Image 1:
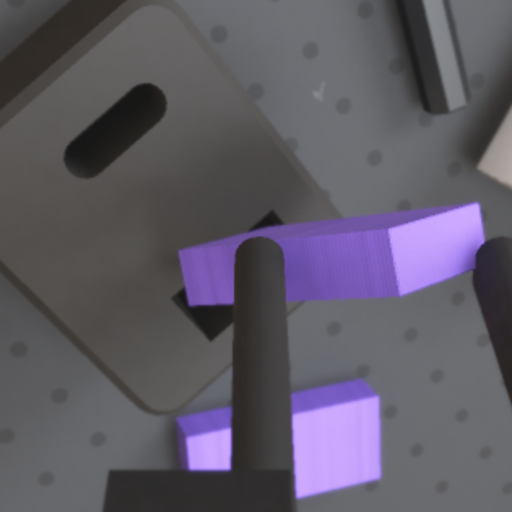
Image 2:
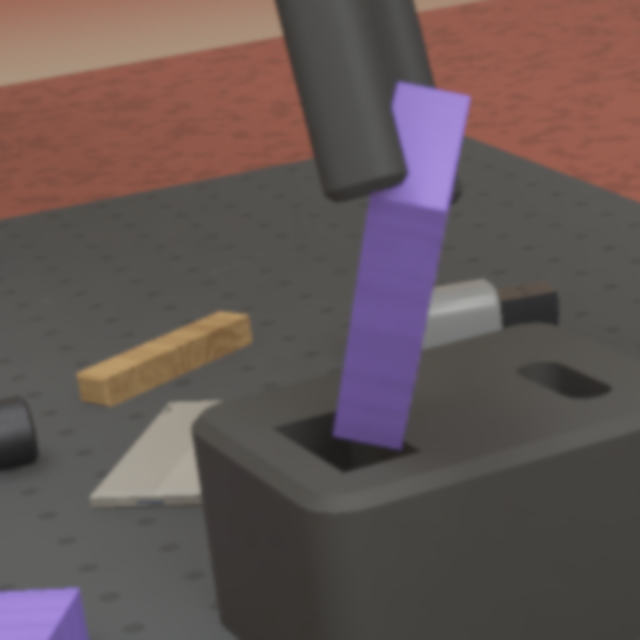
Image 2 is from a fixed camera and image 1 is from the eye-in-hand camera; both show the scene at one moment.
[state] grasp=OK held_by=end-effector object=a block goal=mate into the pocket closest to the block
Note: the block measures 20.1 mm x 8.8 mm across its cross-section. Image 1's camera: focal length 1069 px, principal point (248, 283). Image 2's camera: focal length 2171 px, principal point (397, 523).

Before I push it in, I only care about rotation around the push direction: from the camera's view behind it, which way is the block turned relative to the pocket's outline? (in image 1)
Clockwise
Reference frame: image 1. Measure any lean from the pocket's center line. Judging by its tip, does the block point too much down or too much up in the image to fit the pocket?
down
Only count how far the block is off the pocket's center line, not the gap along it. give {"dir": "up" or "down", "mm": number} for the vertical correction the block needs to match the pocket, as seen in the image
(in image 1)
{"dir": "down", "mm": 4.6}
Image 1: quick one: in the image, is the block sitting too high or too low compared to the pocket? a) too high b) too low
a
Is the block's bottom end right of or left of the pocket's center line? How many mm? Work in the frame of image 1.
Left, 3.8 mm
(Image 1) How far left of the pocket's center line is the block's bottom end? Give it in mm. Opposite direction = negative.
3.8
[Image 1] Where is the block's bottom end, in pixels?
(229, 264)
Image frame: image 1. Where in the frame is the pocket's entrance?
(241, 276)
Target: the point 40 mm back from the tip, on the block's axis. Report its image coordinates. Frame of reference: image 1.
(428, 248)
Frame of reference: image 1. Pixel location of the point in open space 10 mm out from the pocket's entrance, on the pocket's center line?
(260, 297)
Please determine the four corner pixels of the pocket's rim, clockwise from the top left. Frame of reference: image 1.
(170, 298), (272, 209), (309, 255), (210, 342)
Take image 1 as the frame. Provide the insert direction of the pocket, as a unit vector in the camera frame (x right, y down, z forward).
[-0.31, -0.34, 0.89]
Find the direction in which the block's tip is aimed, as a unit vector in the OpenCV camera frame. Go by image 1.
[-0.68, 0.04, 0.73]
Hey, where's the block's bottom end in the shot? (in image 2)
(379, 386)
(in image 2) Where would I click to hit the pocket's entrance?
(344, 439)
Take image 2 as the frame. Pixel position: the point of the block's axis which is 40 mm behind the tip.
(419, 157)
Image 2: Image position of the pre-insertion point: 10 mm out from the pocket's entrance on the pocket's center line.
(335, 366)
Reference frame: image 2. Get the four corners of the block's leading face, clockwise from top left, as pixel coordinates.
(359, 325), (423, 338), (400, 450), (333, 436)
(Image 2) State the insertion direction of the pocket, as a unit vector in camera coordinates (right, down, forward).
[0.11, 0.92, 0.37]
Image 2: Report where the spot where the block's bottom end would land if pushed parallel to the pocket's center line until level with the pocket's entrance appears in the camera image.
(384, 427)
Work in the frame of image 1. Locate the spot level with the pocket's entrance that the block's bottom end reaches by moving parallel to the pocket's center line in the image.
(219, 253)
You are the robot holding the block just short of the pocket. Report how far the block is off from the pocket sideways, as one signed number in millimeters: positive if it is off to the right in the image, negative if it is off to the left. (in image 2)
+5.4 mm
